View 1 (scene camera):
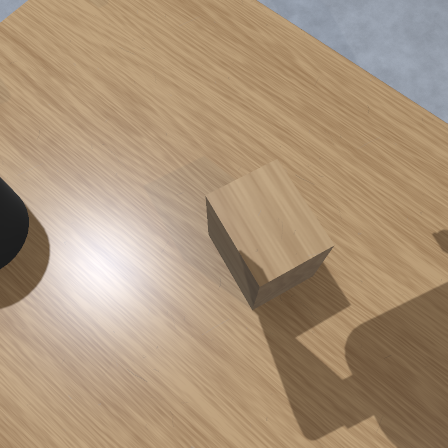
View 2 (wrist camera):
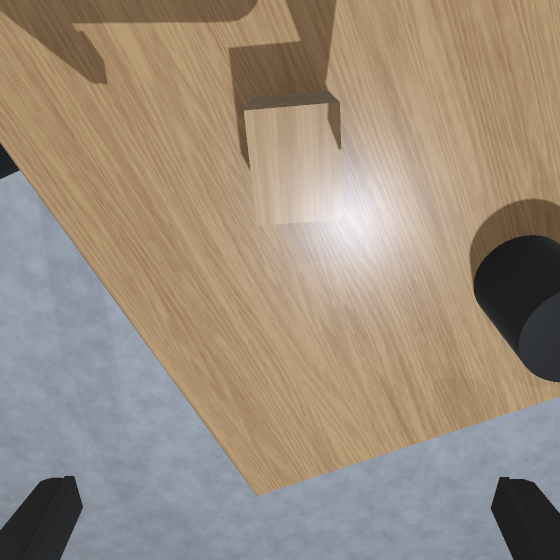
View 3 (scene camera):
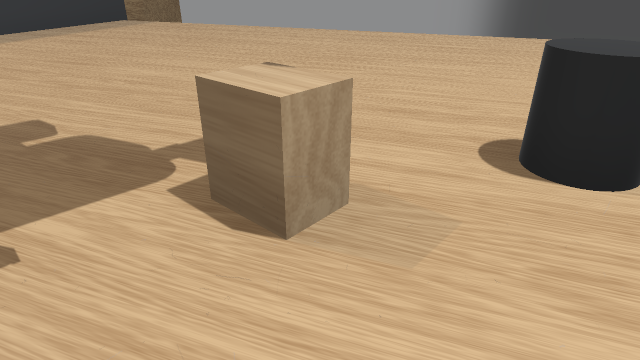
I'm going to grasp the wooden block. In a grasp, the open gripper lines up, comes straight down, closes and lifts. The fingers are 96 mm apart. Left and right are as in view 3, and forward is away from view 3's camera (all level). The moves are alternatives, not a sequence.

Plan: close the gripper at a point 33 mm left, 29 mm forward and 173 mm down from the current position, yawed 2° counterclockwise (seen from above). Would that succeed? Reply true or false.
true

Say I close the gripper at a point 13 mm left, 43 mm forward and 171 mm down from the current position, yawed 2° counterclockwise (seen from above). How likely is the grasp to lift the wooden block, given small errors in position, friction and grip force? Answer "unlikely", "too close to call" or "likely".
likely

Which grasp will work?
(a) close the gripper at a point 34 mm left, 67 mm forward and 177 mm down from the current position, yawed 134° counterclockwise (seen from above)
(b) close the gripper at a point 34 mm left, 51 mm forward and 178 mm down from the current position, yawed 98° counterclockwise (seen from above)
(b)

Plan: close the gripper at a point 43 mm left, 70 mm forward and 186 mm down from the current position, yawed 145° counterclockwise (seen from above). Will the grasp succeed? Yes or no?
No

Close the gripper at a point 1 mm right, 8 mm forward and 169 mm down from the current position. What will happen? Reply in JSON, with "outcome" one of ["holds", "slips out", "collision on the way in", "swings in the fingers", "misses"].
{"outcome": "misses"}

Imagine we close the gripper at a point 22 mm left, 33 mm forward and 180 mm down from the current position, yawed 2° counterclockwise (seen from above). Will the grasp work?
Yes.

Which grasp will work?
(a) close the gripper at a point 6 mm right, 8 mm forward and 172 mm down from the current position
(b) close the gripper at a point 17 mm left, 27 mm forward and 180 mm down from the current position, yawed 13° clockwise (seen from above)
(b)

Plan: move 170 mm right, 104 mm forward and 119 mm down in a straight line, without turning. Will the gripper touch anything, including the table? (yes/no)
no

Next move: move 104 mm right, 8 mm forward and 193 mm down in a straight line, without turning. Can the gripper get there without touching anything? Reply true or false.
false

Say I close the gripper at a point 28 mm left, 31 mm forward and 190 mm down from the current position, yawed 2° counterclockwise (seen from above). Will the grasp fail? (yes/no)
no
